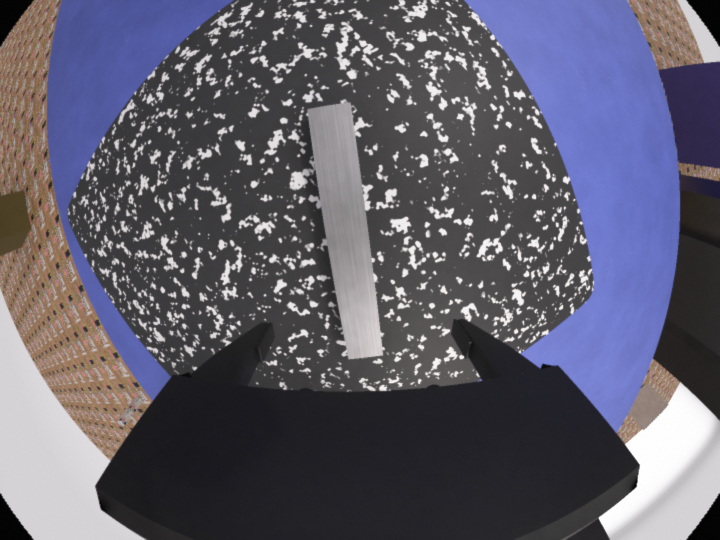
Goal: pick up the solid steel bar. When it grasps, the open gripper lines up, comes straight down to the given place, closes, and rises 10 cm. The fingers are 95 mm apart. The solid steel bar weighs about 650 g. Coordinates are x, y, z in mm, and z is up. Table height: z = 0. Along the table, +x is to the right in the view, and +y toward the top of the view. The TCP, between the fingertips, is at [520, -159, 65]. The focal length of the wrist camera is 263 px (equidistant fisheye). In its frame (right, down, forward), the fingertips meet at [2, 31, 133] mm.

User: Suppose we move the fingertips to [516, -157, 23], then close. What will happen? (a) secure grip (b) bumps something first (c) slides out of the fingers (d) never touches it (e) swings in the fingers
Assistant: d
